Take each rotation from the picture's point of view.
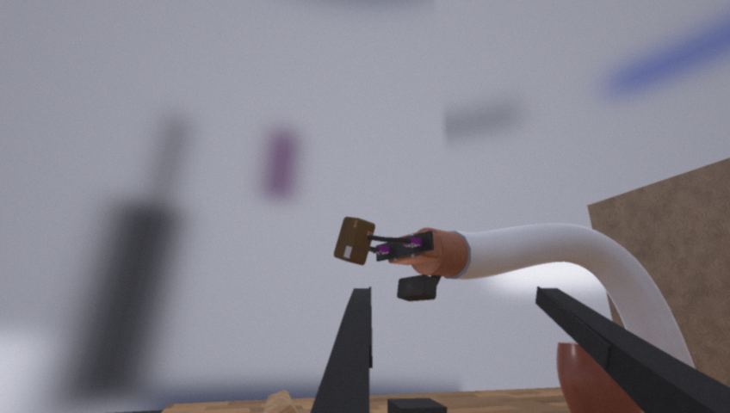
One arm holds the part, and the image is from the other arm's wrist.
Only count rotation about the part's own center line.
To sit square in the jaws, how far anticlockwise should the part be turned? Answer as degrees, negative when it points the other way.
18
